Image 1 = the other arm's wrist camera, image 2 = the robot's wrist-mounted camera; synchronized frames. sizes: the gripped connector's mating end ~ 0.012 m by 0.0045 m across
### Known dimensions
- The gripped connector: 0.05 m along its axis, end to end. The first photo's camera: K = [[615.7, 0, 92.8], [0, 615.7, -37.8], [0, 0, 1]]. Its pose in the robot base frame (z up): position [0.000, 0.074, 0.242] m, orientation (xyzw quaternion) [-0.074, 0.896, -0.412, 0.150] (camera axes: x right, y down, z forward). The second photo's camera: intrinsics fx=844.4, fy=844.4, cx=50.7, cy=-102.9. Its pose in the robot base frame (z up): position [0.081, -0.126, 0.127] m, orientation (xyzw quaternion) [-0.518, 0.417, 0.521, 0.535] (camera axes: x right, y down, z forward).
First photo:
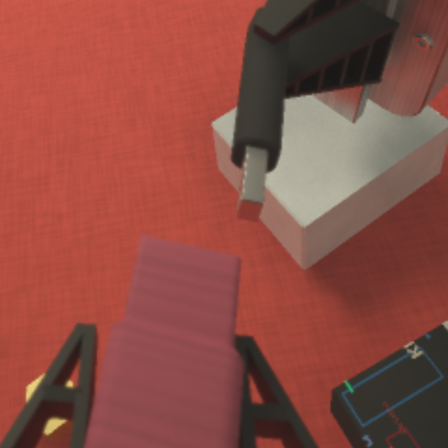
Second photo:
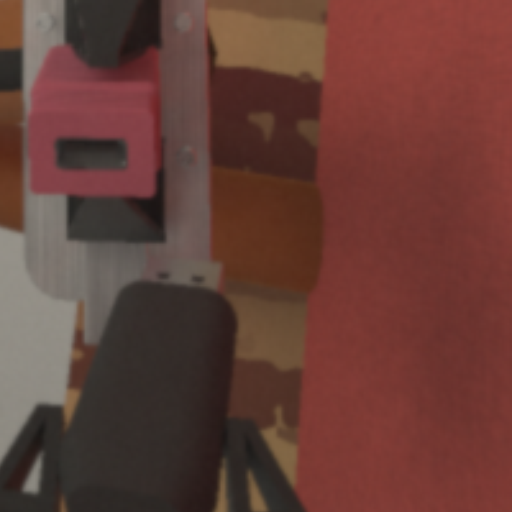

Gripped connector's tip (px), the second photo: (185, 272)
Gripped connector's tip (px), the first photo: (249, 211)
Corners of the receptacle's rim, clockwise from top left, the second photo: (57, 139), (124, 140), (124, 167), (57, 166)
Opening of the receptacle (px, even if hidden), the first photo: (188, 277)
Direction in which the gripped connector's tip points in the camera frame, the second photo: [0.28, -0.09, 0.96]
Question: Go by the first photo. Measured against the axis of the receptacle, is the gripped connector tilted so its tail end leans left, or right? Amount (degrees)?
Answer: Right, 1°
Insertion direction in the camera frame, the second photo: [0.11, -0.08, 0.99]
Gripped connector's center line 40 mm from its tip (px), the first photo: (265, 52)
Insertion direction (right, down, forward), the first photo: [-0.26, 0.64, -0.72]
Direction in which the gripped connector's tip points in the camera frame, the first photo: [-0.25, 0.76, -0.60]
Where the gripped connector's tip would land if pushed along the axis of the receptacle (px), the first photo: (240, 328)
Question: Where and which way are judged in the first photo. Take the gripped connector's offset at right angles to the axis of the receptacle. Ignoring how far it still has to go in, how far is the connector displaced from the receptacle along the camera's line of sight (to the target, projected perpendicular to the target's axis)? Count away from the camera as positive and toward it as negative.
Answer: +17 mm
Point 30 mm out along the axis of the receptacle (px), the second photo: (77, 228)
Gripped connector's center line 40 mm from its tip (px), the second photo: (141, 453)
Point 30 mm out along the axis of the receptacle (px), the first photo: (209, 131)
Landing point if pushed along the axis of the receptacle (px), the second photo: (180, 207)
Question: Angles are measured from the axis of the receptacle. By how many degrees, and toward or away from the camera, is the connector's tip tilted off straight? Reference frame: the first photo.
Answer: 10 degrees, away from the camera.
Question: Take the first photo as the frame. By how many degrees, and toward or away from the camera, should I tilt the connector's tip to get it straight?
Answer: 10 degrees, toward the camera.
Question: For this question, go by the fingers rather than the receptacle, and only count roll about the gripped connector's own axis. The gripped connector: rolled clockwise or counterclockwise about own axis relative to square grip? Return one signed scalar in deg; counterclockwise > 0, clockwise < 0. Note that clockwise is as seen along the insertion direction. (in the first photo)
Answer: 3
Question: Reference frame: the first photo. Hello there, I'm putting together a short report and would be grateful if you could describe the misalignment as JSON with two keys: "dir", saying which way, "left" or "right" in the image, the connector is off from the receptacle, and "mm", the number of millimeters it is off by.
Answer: {"dir": "right", "mm": 10}
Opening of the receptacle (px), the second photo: (90, 153)
